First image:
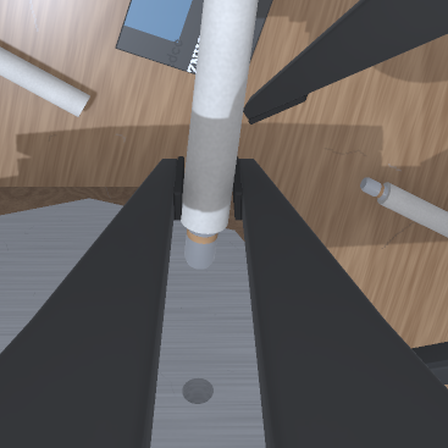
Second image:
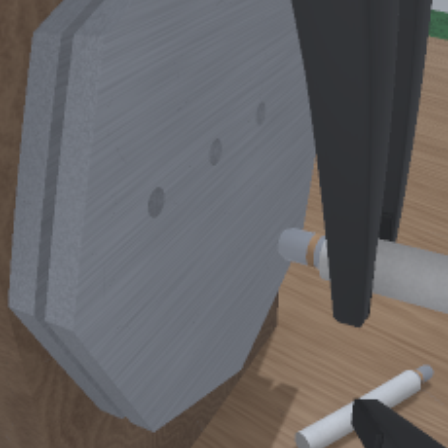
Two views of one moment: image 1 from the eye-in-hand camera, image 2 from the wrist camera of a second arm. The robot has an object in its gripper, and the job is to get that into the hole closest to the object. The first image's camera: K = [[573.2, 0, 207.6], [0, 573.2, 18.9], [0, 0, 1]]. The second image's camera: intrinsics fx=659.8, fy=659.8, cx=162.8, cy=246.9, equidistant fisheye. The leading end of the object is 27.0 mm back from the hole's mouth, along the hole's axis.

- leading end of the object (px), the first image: (198, 261)
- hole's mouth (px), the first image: (197, 390)
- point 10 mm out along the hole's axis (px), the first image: (197, 346)
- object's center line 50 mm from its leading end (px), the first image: (229, 8)
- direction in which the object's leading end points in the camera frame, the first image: [-0.11, 0.96, 0.26]
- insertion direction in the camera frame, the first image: [0.00, 0.98, 0.19]
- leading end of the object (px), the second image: (283, 242)
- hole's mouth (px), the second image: (156, 202)
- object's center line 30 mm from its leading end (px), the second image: (443, 283)
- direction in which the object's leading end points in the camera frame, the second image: [-0.78, -0.22, 0.58]
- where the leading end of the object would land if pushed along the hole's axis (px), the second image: (156, 211)
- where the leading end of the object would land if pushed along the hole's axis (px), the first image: (199, 382)
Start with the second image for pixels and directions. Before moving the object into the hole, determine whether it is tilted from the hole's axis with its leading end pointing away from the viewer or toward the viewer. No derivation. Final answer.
away
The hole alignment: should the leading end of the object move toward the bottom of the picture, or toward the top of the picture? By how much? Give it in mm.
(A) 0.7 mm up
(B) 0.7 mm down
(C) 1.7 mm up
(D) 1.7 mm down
C
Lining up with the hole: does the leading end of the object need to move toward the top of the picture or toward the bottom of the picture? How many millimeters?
up, 1.7 mm
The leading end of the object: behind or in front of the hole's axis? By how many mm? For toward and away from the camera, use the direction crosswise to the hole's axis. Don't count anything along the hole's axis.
behind, 0.9 mm
